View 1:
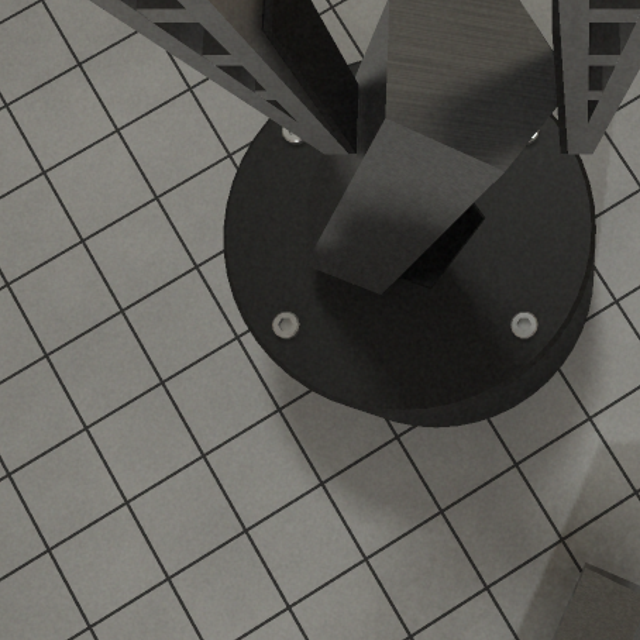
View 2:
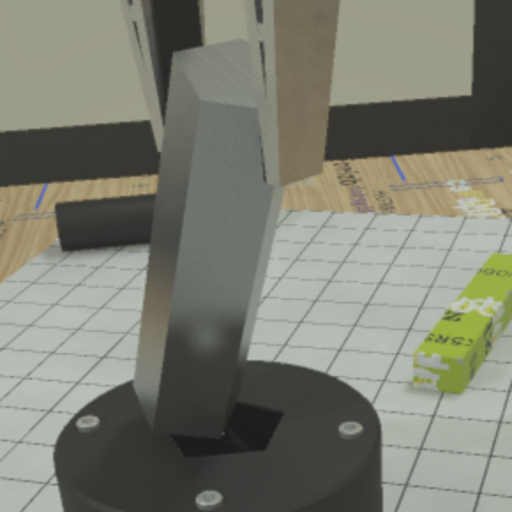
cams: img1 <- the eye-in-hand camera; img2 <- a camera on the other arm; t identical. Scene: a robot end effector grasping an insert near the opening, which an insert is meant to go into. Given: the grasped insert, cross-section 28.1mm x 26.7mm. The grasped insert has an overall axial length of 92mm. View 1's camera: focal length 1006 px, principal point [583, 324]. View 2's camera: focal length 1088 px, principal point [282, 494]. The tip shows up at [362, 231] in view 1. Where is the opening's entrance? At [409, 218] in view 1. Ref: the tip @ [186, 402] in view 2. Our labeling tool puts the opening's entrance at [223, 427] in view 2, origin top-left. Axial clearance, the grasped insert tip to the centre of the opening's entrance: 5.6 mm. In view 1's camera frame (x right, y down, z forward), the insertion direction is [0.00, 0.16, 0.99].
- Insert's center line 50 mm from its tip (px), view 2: [213, 246]

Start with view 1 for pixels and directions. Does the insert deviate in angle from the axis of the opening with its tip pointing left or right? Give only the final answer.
Left
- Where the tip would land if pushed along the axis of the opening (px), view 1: [367, 237]
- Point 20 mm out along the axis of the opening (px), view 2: [216, 357]

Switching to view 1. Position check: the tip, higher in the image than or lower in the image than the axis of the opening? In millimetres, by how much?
Lower, 4 mm

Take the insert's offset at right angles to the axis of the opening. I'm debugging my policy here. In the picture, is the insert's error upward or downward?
Downward
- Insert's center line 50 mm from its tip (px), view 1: [409, 162]

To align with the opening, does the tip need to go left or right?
Right

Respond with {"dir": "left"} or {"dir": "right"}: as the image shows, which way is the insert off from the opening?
{"dir": "left"}
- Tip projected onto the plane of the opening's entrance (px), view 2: [188, 421]
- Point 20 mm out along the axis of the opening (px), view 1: [393, 192]

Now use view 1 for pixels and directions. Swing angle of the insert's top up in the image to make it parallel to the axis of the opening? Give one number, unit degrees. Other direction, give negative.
-0.6

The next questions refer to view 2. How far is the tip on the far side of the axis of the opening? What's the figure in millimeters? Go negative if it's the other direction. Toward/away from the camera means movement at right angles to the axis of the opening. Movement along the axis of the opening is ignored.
5

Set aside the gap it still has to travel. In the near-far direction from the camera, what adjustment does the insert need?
Move it nearer the camera.

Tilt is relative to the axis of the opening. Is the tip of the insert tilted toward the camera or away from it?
away

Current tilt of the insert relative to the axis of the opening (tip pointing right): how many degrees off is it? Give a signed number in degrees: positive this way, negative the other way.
-12.4

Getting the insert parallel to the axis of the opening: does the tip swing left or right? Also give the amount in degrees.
Right, 12.4 degrees
